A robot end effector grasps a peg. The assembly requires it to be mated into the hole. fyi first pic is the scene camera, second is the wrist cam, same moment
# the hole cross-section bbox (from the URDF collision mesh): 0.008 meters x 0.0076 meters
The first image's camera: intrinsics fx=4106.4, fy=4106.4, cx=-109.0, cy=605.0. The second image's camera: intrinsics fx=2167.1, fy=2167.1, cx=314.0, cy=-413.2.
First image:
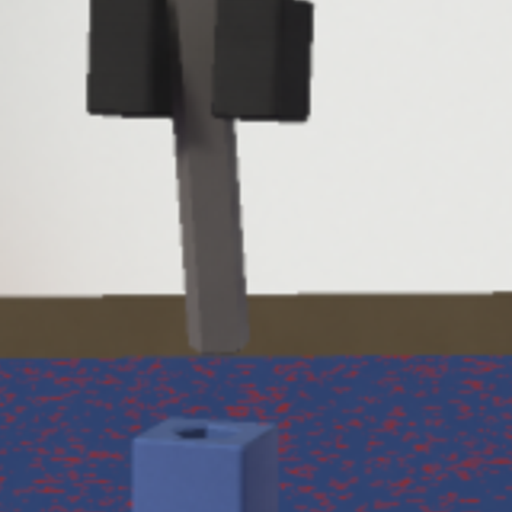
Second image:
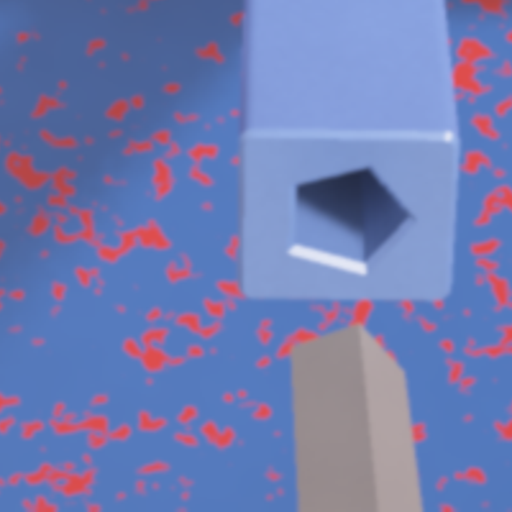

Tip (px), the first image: (219, 347)
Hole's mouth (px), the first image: (206, 431)
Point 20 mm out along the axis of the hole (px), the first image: (206, 268)
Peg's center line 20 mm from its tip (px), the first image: (208, 187)
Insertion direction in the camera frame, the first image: [0.02, 0.97, 0.24]
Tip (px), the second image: (342, 372)
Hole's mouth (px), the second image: (346, 220)
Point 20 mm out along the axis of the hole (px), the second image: (353, 447)
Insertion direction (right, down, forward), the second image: [-0.01, -0.39, 0.92]
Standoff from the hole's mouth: 9.7 mm
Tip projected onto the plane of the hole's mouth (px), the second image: (339, 268)
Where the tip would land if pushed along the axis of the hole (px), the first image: (219, 425)
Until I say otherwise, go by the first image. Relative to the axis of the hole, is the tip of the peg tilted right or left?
Right
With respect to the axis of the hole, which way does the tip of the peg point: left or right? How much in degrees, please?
4 degrees right
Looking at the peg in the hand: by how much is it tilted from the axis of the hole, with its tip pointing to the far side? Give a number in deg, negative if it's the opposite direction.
6
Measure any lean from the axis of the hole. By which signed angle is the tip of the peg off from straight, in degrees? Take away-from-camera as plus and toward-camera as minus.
+6°
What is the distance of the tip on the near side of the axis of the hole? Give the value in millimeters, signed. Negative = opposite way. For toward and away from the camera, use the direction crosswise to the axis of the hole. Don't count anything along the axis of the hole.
-3.7
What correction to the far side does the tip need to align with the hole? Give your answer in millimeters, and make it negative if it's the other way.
-3.7
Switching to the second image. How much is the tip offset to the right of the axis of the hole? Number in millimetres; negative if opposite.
-0.6
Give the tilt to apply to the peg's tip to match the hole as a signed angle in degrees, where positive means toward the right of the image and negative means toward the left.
+2°
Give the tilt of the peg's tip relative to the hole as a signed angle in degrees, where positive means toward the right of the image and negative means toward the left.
-2°
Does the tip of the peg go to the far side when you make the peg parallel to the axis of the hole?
No
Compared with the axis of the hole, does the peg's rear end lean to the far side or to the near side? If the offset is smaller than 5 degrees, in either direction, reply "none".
Near side
